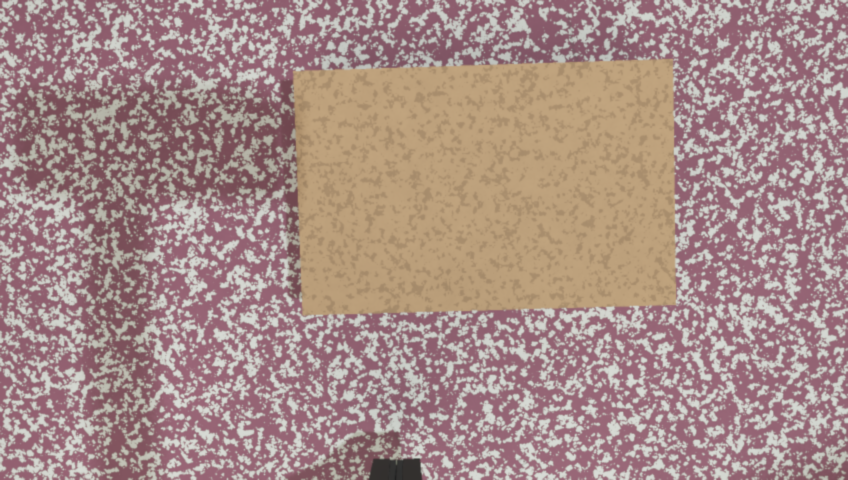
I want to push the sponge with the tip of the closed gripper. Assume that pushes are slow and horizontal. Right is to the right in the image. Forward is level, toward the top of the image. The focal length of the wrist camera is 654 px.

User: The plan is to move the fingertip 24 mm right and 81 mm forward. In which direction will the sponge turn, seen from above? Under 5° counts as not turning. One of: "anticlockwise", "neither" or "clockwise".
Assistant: neither
